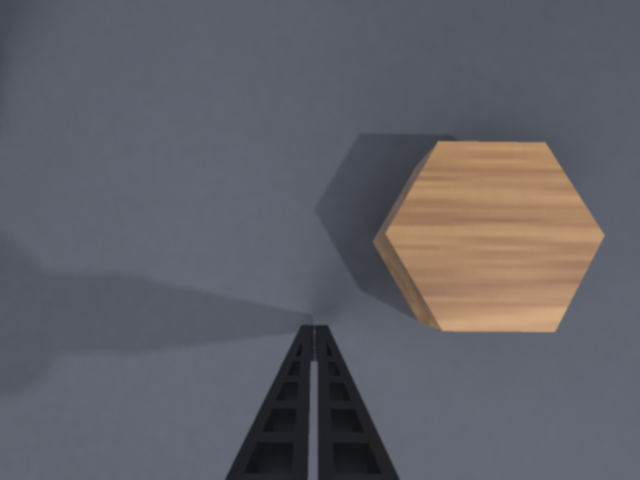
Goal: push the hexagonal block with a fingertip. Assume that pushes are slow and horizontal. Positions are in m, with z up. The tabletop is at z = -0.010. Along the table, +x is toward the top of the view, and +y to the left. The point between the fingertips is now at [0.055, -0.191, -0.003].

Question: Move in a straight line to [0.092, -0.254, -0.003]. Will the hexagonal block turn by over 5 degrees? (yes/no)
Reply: no

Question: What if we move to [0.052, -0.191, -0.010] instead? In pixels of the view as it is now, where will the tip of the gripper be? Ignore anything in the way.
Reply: [314, 336]

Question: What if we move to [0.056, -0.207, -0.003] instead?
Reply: [355, 330]

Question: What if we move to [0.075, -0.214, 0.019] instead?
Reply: [384, 279]
